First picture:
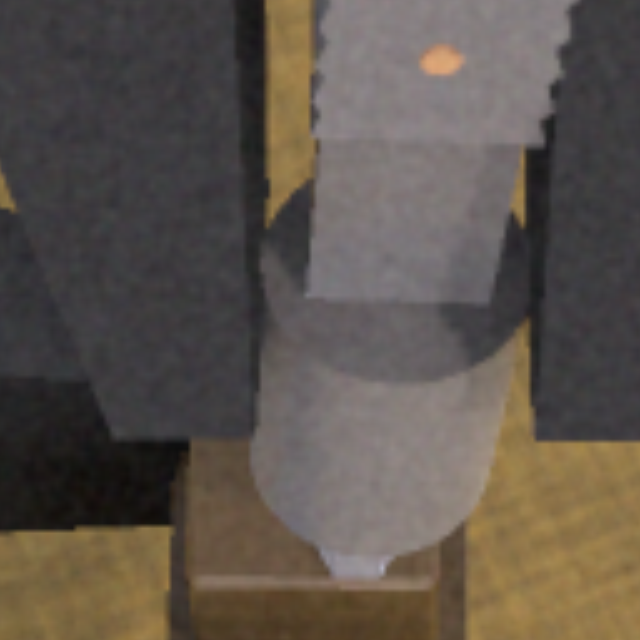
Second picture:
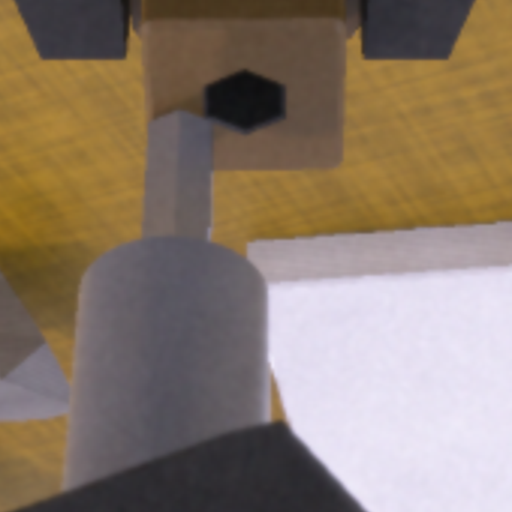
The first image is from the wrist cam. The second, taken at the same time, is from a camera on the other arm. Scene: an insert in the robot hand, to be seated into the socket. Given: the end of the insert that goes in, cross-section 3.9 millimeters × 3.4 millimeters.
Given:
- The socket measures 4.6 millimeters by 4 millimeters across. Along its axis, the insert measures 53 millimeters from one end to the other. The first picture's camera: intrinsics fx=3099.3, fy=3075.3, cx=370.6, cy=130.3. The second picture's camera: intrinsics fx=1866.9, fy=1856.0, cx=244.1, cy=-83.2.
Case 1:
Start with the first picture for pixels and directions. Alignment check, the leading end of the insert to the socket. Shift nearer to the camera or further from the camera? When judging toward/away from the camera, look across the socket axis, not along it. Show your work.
The first picture: tip at [356, 543], socket at [313, 474]
The second picture: tip at [181, 132], socket at [244, 102]
Let g be the gap along the axis, d the offset away from the first picture's camera, and s the offset to the right in the first picture
s ≈ 1.8 mm
In the first picture it looks -3.1 mm out along the axis: 0.39 g + 0.92 d - 0.02 s = -3.1
In the second picture it looks 1.6 mm out along the axis: 0.71 g - 0.04 d + 0.7 s = 1.6
Solving: g = 0.3 mm, d = -3.5 mm
=> Further
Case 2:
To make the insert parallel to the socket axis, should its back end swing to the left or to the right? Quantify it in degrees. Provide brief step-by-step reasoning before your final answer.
Tip at [356, 543]
30 mm back along its center line: [401, 242]
If it were straight, that would be at [350, 235]
The difference has a component of 50.9 px to the right
At about 28.21 px/mm, that's 50.9 / 28.21 = 1.8 mm
Its back end leans asin(1.8 / 30) = 3° that way, so its tip points to the left
=> Left, 3 degrees
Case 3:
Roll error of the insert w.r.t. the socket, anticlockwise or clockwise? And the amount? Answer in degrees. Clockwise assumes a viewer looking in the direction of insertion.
0 degrees
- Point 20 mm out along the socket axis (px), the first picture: [303, 276]
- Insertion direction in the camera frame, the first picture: [0.00, 0.48, 0.87]
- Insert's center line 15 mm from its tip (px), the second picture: [170, 375]
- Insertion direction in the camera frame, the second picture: [0.00, -0.64, 0.77]
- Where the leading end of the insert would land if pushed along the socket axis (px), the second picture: [181, 129]
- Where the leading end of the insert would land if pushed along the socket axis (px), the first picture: [356, 545]
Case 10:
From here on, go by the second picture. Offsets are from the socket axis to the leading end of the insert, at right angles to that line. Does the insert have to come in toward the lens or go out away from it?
in
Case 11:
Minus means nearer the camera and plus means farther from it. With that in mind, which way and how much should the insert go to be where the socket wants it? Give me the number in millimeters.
-2.1 mm
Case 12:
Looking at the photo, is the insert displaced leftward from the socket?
Yes
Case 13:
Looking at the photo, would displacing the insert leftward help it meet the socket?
No
